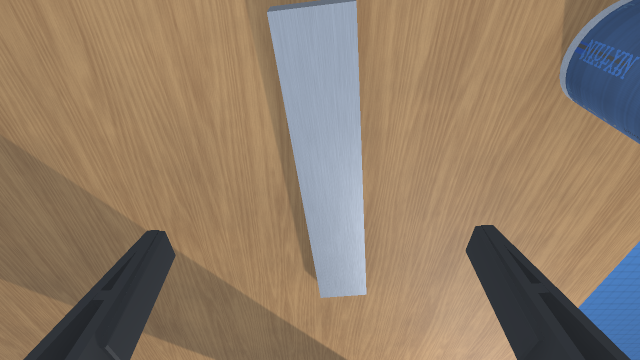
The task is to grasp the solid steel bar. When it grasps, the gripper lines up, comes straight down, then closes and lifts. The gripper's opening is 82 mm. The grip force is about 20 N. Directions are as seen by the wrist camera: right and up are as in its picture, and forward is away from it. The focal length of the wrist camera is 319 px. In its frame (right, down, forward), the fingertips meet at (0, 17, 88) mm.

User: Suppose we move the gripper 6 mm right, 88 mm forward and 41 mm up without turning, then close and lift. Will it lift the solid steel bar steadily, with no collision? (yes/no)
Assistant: no
